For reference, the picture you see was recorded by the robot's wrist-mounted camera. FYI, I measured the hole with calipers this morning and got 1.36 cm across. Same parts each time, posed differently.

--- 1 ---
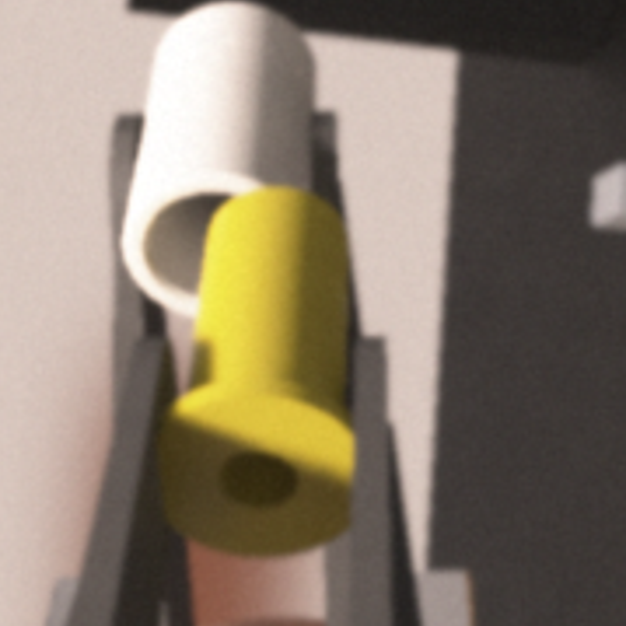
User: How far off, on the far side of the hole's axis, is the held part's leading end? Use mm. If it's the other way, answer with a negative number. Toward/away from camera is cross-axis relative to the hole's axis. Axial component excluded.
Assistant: -5.0
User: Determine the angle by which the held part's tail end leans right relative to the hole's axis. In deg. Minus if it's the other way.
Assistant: -1
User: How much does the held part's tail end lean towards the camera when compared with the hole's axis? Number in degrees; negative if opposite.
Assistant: +1
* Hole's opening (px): (216, 251)
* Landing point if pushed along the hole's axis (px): (281, 215)

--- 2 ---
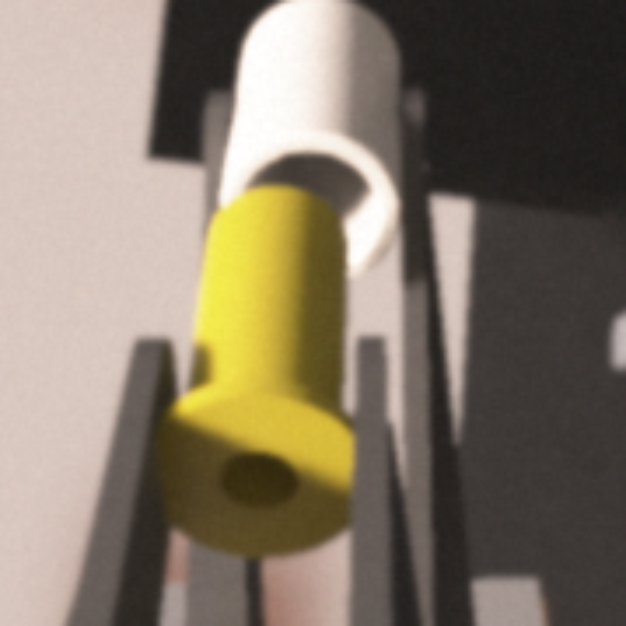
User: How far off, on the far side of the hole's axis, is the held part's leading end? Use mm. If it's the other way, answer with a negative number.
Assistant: -2.6
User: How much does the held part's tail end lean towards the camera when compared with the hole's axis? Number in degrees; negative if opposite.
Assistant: -5
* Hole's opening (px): (311, 213)
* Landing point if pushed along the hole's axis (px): (284, 188)

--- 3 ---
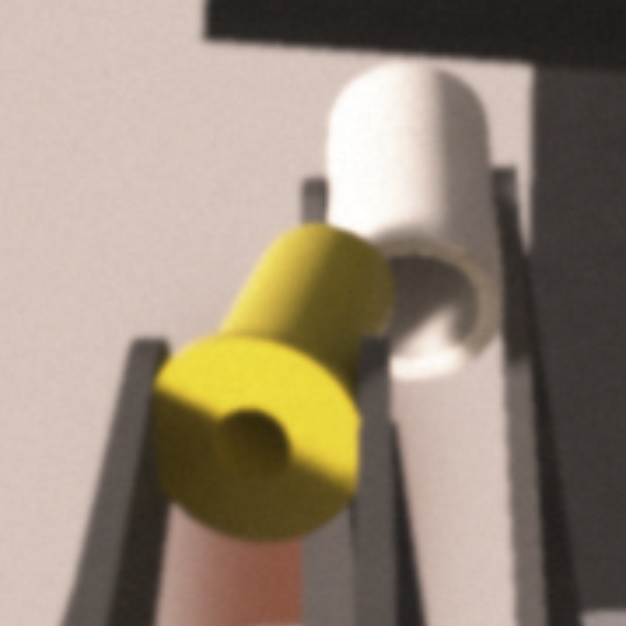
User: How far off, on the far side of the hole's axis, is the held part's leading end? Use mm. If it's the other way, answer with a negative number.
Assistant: -6.5
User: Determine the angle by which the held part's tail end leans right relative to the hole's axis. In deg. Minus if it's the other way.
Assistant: -9
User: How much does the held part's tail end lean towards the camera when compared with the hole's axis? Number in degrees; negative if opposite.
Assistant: +15
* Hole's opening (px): (413, 311)
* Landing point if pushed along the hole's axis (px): (327, 258)

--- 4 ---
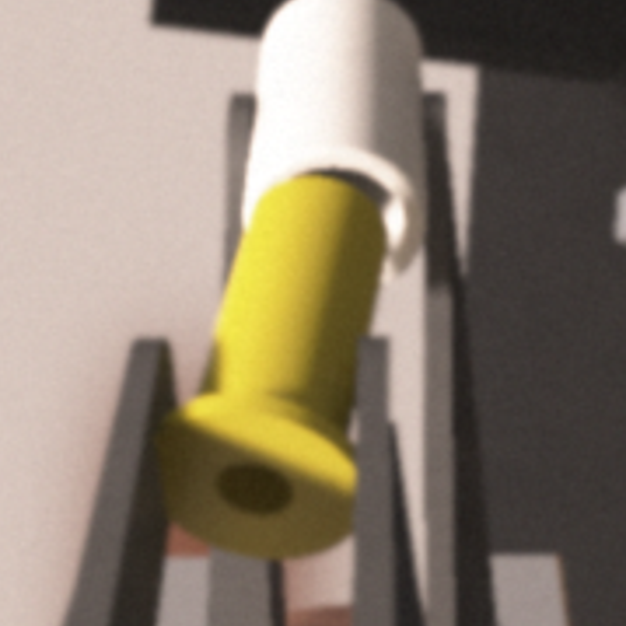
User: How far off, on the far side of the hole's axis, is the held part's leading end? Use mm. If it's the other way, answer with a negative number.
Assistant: -5.2
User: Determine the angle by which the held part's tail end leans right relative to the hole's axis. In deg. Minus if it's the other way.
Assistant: -7
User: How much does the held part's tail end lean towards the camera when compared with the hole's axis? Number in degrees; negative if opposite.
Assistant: -6
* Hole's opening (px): (335, 226)
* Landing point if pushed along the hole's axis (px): (322, 182)

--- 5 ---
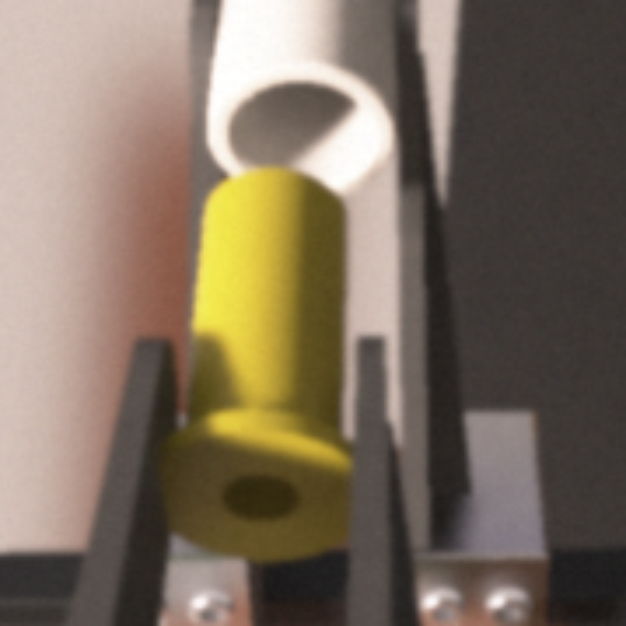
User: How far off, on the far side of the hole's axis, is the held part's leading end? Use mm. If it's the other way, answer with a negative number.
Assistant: +1.8
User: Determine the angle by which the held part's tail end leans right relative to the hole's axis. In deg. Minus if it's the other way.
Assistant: 0
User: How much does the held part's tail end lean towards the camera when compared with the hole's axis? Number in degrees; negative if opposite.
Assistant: 0
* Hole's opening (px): (302, 137)
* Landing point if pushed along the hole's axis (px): (281, 149)

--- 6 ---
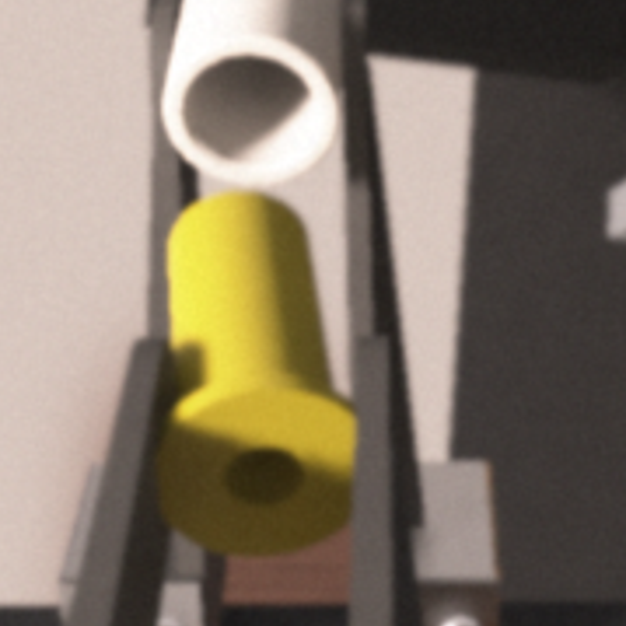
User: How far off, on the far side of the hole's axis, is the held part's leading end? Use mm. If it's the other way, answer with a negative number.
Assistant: +2.6
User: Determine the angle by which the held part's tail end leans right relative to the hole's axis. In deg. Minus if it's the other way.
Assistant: +7
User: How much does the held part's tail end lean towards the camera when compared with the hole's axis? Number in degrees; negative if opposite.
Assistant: +2
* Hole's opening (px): (252, 114)
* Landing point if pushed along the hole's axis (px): (253, 135)

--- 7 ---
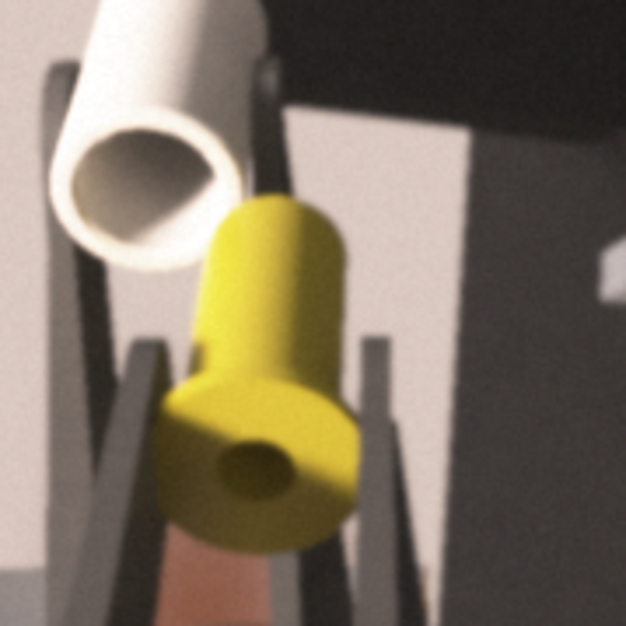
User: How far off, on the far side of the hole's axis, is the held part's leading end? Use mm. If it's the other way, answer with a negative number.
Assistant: +4.0
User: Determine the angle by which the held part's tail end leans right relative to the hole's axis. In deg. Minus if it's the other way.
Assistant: 0
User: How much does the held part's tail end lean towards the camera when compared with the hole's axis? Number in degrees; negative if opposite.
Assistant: +2
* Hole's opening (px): (148, 193)
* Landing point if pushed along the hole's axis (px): (278, 248)

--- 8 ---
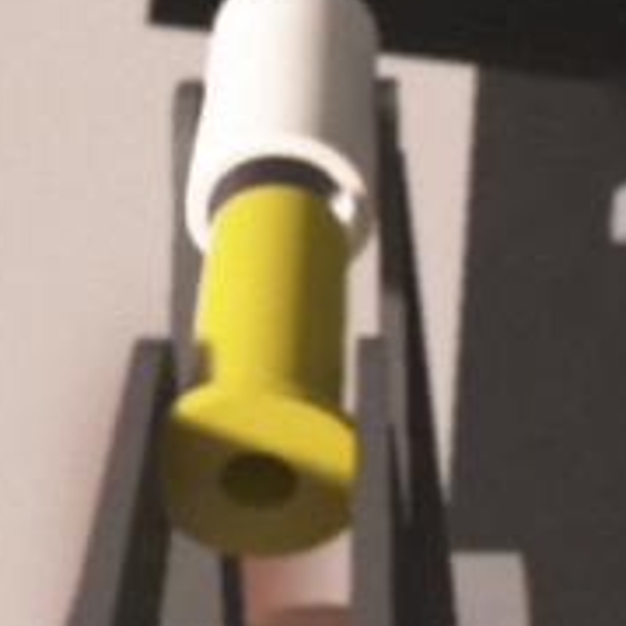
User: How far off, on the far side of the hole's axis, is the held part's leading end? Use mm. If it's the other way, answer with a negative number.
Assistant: 0.0
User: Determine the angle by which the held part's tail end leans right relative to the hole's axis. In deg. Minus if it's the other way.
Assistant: 0
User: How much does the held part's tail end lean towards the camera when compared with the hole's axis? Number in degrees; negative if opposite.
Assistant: 0
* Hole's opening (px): (281, 216)
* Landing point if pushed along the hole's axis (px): (281, 216)
